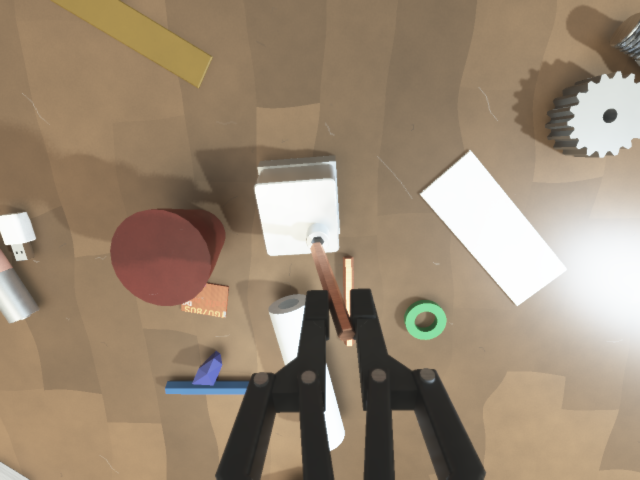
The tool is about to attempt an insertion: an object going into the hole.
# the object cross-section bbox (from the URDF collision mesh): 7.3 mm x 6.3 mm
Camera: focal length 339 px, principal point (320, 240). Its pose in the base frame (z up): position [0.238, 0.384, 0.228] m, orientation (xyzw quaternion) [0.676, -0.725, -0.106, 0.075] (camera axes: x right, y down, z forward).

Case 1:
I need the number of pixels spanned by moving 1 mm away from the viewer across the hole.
1.5

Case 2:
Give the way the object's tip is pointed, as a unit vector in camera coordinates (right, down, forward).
[-0.19, -0.50, 0.84]

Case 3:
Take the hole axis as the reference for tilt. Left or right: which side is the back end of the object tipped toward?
Right

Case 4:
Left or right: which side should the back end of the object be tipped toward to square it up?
Left

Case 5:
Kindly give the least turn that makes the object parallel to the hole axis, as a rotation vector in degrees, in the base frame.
[-11, 0, -3]

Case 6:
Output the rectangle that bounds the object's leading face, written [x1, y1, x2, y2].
[311, 242, 321, 251]

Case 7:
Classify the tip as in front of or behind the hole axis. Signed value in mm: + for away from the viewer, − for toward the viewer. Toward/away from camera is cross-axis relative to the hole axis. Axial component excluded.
0.2

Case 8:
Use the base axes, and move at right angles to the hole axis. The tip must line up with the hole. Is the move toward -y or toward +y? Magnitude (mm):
-y, 0.7 mm

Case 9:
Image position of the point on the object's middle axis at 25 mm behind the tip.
(325, 273)

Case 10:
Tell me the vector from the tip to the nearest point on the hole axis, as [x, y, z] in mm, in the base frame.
[0.1, -0.7, 0.0]

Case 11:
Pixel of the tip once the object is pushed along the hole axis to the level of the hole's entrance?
(316, 242)

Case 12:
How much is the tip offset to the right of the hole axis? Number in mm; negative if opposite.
-0.6

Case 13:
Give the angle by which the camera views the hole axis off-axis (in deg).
32°

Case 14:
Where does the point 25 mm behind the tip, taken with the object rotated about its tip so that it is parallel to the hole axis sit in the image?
(315, 275)

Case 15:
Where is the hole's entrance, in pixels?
(317, 241)

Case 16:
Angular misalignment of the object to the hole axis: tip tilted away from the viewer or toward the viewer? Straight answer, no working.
away

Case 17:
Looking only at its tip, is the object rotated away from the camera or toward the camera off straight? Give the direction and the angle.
Away from the camera, 2°

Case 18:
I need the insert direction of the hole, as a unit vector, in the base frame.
[0.30, 0.00, -0.95]

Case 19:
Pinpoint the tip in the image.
(316, 247)
